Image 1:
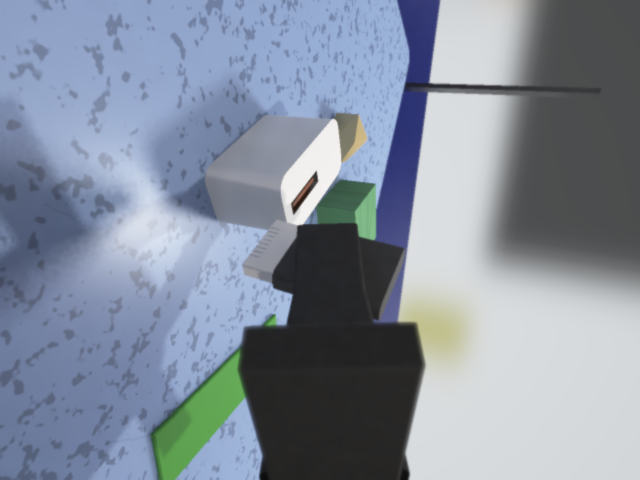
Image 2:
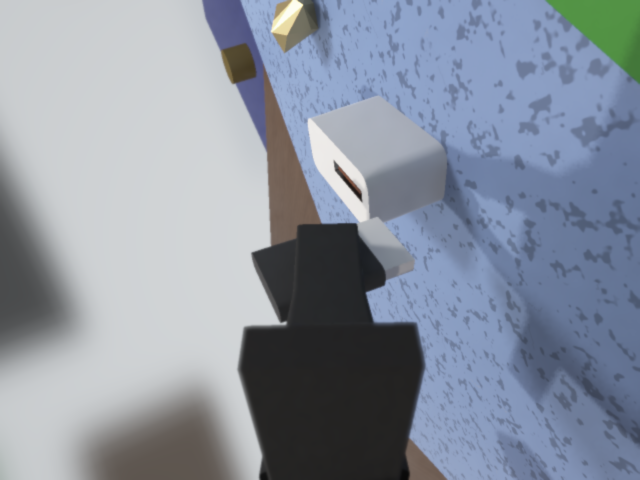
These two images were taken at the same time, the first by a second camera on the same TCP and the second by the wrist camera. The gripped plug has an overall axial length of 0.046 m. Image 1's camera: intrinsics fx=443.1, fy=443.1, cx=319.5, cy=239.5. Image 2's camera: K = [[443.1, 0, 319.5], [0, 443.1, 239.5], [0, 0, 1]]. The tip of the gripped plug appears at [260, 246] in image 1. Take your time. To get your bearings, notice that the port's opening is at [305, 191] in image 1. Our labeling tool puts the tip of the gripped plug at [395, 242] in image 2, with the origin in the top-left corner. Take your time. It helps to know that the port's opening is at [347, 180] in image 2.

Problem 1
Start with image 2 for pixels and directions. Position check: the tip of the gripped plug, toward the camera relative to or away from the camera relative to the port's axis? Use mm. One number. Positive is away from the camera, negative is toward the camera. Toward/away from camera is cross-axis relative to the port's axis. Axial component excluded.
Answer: -25
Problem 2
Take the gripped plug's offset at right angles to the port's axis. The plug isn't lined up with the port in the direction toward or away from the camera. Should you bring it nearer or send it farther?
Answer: Farther
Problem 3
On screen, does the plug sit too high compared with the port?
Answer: No
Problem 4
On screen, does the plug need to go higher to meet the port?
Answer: Yes
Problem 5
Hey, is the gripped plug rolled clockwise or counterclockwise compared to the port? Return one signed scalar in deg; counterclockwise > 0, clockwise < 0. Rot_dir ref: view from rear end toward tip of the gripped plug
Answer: 0
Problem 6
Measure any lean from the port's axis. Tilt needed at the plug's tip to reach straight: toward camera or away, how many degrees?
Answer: Toward, 4°
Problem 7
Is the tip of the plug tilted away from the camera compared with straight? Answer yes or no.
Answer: yes
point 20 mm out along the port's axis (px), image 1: [352, 198]
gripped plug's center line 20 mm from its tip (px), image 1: [314, 261]
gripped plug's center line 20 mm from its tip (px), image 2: [341, 260]
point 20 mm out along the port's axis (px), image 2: [300, 197]
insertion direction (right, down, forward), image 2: [0.91, -0.36, 0.21]
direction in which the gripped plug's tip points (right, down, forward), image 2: [0.92, -0.29, 0.28]
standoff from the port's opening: 0 mm
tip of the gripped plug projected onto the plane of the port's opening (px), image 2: [396, 241]
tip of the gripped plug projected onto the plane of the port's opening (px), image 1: [259, 245]
